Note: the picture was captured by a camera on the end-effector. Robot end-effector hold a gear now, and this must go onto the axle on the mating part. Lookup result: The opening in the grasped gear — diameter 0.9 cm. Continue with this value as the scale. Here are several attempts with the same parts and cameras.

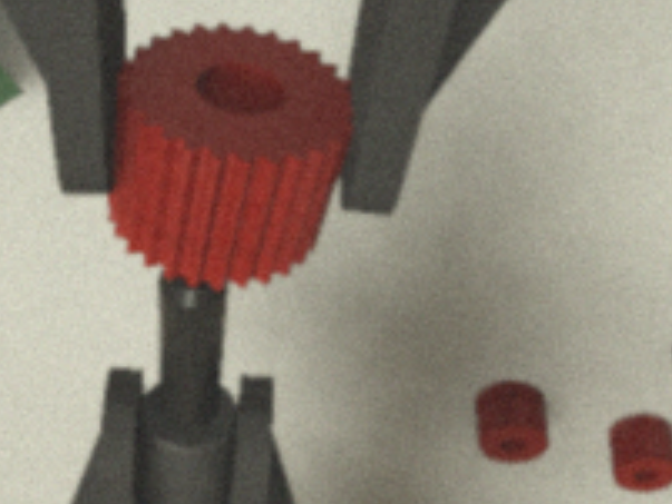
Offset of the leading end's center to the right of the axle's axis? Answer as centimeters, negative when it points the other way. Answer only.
0.20
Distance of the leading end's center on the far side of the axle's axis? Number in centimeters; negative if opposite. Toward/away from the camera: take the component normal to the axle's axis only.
-0.01
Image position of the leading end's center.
(214, 212)
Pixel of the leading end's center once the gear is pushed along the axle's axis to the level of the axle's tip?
(210, 274)

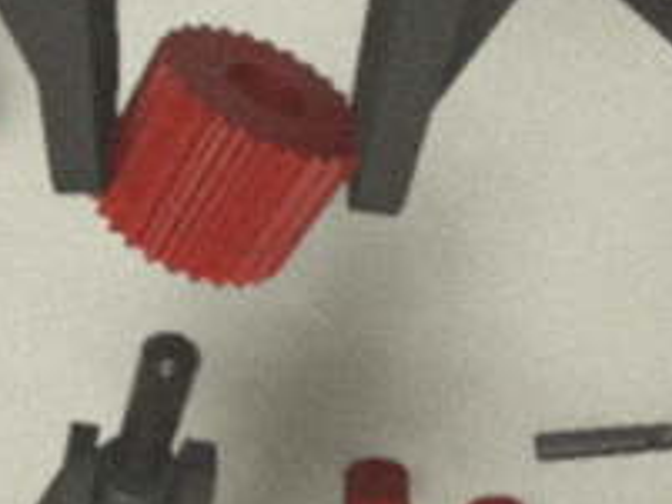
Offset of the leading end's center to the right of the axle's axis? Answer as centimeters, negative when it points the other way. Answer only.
-0.28
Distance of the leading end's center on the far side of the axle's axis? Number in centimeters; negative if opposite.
-0.74
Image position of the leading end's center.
(189, 214)
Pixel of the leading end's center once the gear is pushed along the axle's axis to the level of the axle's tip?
(142, 379)

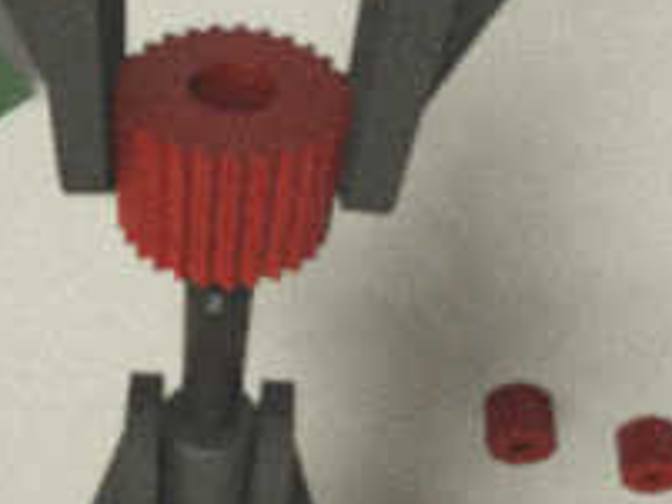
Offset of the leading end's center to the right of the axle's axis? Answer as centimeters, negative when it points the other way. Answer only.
0.00
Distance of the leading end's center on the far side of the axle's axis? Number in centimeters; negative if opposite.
-0.01
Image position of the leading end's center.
(224, 213)
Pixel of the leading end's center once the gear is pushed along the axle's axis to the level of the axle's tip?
(219, 279)

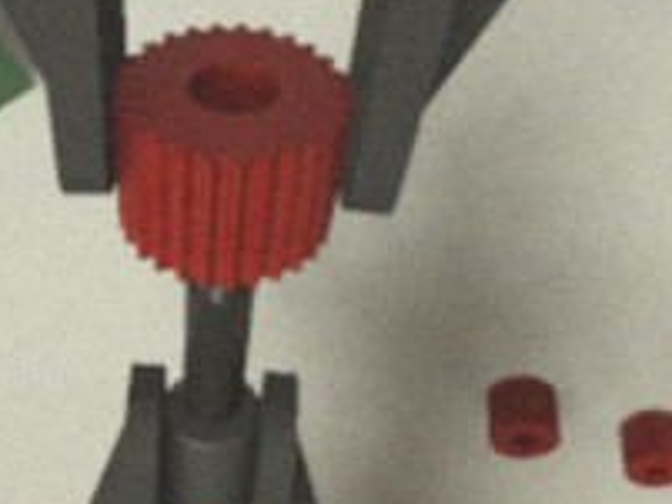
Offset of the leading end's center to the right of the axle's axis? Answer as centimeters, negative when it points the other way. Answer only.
0.00
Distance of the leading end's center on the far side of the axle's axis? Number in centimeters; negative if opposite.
0.01
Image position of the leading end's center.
(225, 212)
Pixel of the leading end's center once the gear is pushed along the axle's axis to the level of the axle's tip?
(221, 267)

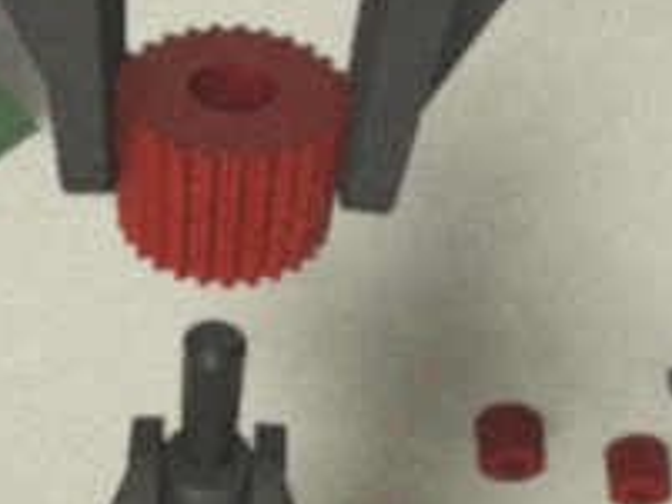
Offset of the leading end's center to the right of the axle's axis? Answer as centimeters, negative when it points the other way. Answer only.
0.00
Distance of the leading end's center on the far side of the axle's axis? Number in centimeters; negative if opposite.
0.00
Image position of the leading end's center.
(223, 213)
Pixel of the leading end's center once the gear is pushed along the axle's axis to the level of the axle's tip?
(215, 336)

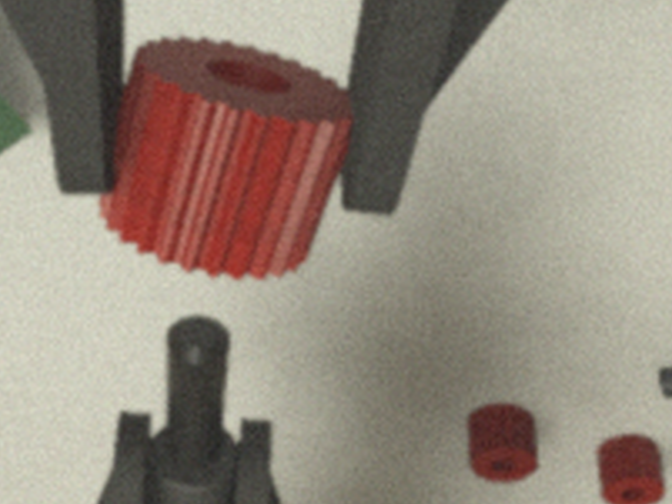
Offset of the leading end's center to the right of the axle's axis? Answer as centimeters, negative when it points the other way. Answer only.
0.02
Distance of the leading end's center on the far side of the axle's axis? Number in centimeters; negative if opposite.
-0.41
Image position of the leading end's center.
(204, 225)
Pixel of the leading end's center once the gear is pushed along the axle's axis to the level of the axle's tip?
(198, 355)

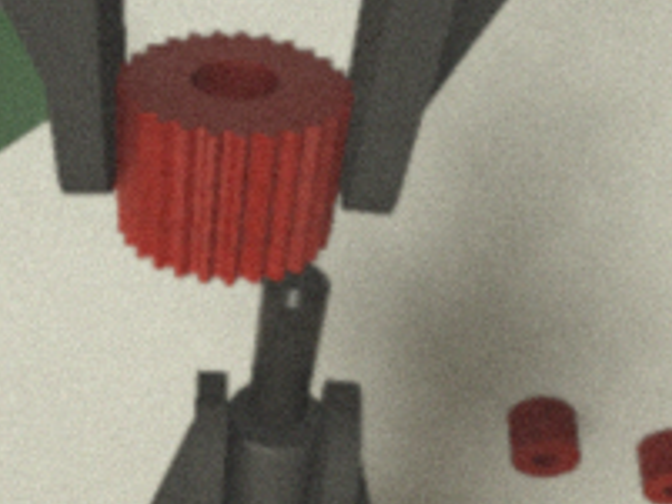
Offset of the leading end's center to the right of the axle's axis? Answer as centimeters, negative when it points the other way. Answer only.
-0.92
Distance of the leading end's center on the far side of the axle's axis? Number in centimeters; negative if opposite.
-0.36
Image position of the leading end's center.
(224, 220)
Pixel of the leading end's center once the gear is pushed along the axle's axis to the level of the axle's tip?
(219, 287)

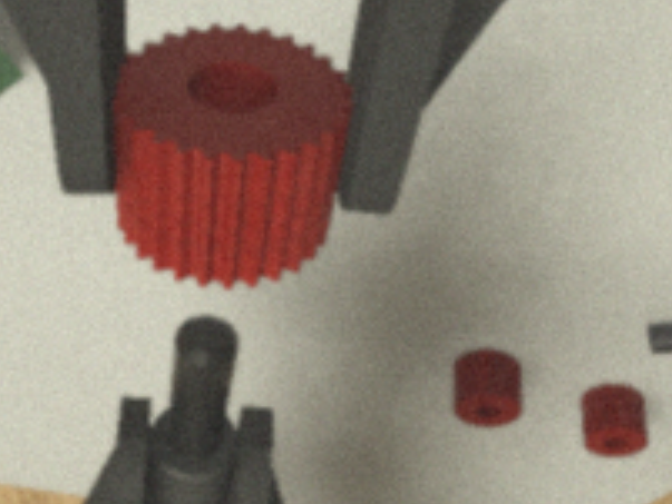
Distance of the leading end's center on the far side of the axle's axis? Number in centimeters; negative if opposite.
0.15
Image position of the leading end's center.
(223, 213)
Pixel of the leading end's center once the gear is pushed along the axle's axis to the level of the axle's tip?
(208, 325)
